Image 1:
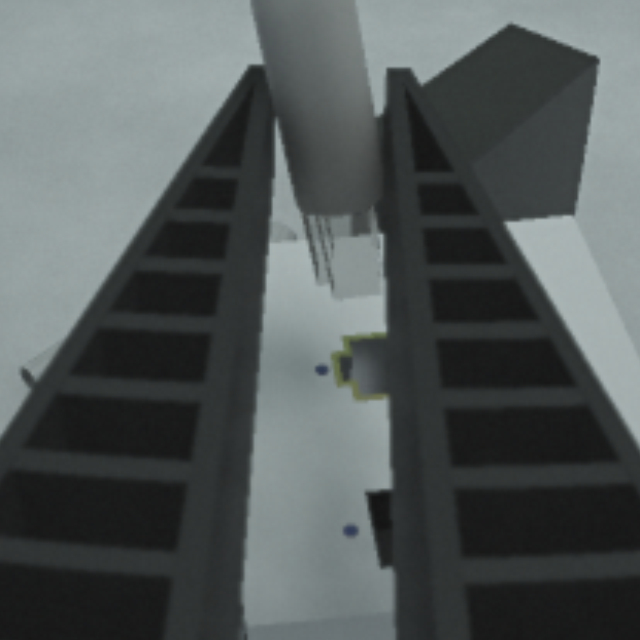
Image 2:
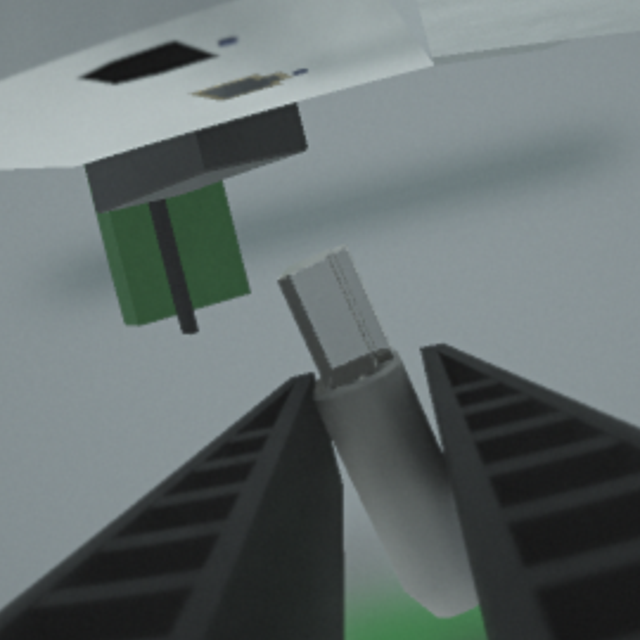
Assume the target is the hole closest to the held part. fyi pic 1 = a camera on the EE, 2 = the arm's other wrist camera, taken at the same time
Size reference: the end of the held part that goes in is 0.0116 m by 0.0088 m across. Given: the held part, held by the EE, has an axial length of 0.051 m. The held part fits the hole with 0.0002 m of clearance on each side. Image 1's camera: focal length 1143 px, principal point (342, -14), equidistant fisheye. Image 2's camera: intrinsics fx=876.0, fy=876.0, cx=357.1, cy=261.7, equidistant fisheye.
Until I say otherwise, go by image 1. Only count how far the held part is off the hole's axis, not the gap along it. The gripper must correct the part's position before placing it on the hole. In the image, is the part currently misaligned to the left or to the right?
To the left
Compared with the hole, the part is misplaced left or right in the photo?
Left
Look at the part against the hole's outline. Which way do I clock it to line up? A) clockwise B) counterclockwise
B
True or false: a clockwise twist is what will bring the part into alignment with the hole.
False
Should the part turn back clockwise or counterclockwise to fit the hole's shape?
counterclockwise
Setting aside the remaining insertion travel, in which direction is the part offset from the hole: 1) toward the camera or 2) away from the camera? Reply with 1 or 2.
1
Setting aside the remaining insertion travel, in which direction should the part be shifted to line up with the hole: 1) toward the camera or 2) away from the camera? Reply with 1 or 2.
2
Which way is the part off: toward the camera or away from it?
Toward the camera, 4 mm.
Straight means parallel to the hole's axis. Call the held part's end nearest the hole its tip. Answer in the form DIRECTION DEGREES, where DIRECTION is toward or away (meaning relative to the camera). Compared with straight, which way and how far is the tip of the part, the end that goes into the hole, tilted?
toward 2
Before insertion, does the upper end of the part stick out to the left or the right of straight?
left
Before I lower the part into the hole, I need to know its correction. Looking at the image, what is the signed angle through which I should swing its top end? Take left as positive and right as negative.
-10°
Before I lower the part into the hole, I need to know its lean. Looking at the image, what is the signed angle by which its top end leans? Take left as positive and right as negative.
10°
